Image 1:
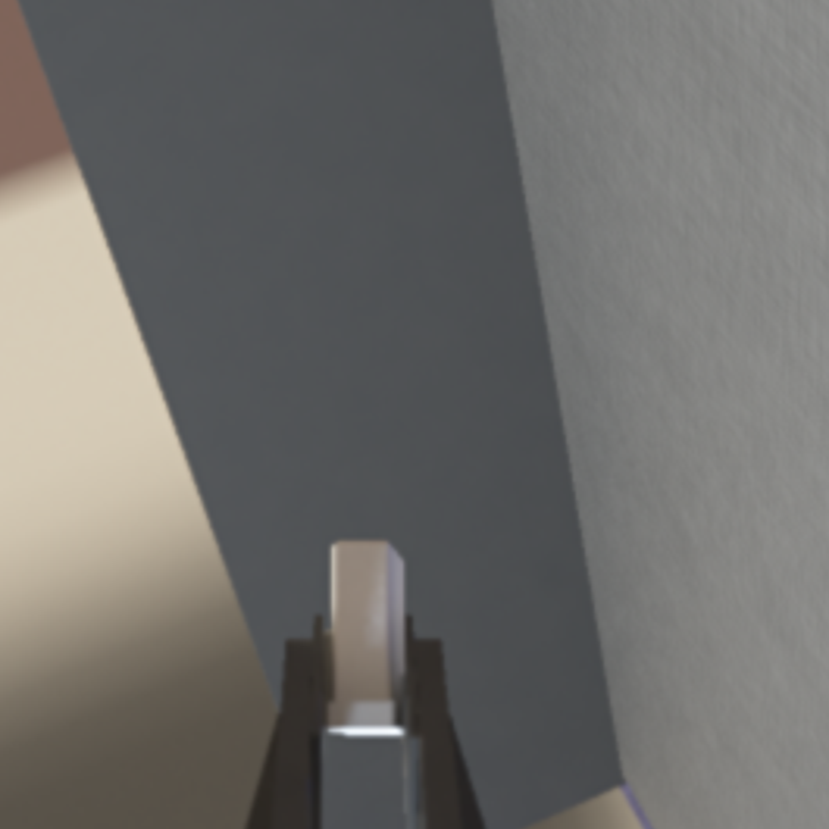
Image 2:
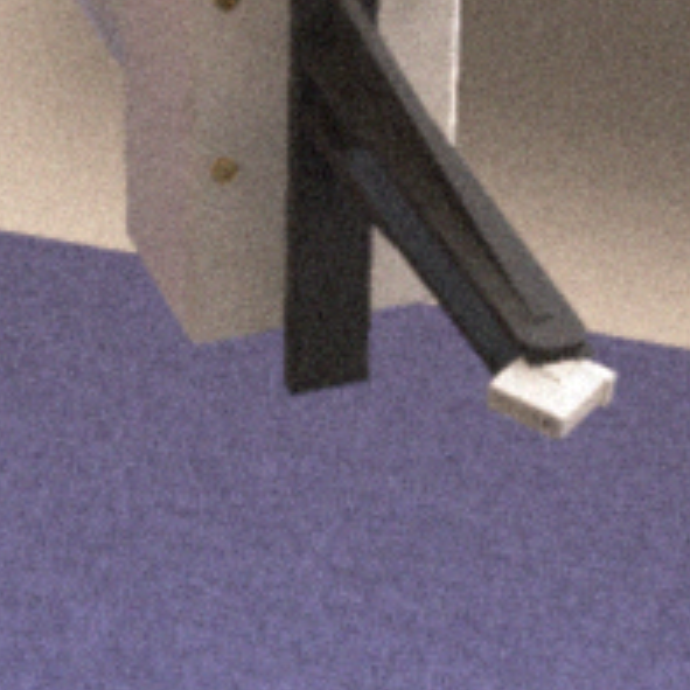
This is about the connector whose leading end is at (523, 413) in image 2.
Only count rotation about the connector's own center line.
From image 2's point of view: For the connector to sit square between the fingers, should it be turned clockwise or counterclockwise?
counterclockwise
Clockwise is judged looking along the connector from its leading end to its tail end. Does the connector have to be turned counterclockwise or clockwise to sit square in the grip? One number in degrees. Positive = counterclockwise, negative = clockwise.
7
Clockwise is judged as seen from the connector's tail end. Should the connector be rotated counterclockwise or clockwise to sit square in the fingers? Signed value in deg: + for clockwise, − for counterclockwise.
7
